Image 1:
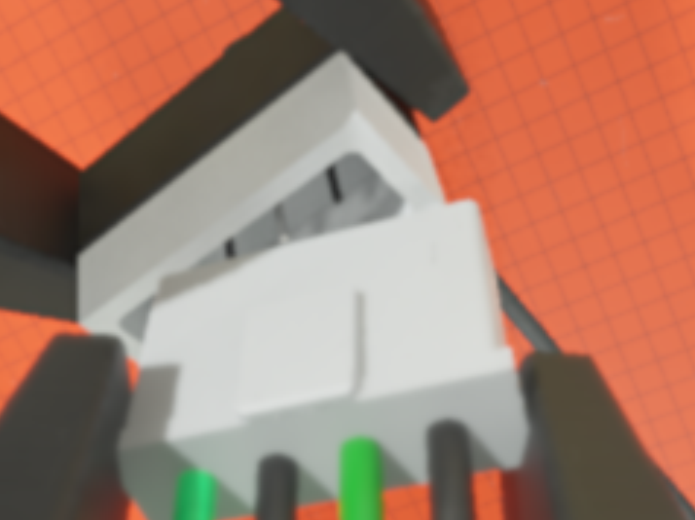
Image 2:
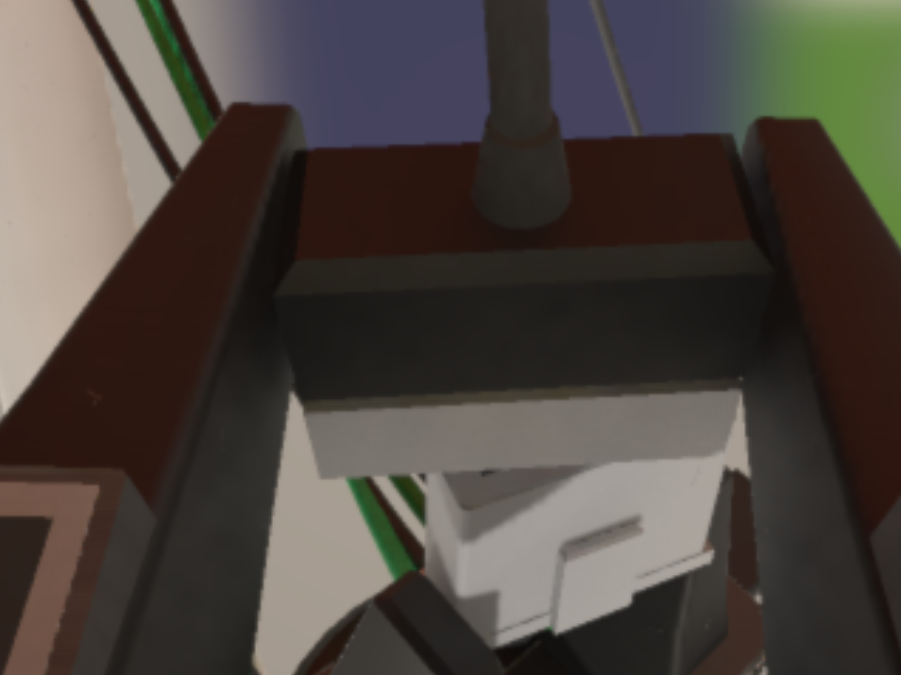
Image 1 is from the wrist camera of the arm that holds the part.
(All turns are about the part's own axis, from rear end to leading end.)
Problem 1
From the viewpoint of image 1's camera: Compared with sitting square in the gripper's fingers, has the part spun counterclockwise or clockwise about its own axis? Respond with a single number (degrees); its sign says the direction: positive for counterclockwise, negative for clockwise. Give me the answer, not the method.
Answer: +19
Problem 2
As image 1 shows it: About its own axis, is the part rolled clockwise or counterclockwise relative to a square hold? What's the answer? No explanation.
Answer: Counterclockwise
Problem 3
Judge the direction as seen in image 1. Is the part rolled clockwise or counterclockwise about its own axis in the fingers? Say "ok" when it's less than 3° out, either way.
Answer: Counterclockwise
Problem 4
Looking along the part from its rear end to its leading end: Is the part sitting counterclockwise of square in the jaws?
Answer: Yes
